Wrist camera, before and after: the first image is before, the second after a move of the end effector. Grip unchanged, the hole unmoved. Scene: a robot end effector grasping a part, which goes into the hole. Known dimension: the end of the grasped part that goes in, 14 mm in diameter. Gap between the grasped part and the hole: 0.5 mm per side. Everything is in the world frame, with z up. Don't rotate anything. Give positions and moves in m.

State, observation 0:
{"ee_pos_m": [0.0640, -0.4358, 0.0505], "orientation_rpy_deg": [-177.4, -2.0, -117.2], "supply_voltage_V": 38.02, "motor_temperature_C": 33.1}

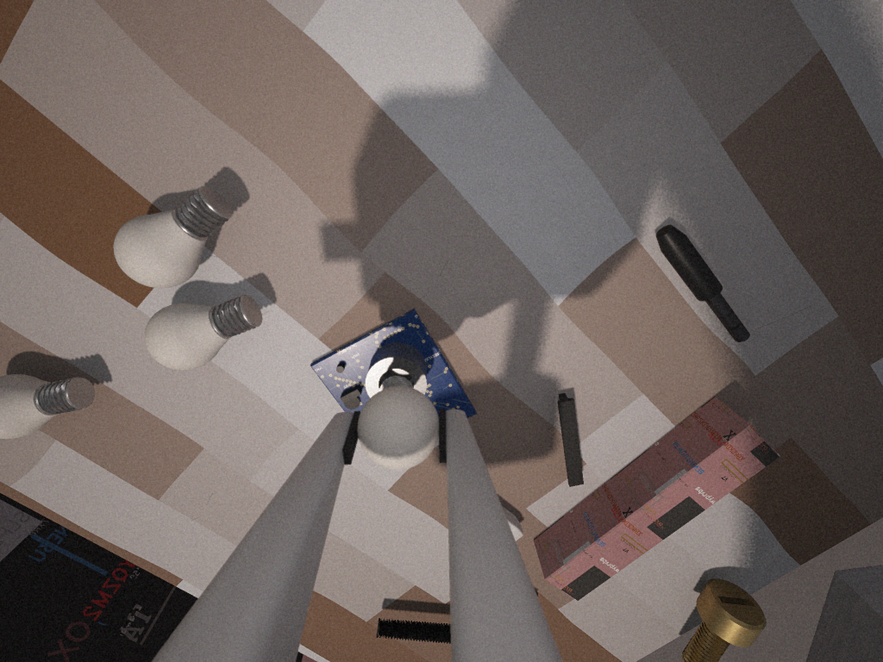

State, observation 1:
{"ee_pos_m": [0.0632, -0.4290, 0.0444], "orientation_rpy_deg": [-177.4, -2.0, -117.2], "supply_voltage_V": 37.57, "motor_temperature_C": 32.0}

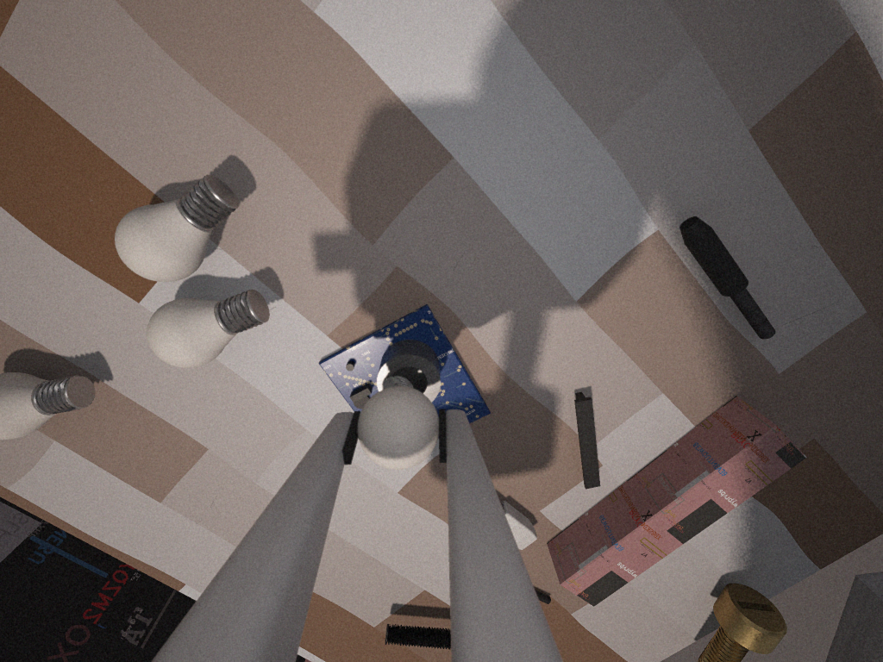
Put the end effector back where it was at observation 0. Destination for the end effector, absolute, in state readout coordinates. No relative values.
[0.0640, -0.4358, 0.0505]

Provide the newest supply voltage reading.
37.57 V

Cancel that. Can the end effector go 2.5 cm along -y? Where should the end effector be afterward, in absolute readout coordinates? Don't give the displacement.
[0.0632, -0.4540, 0.0444]
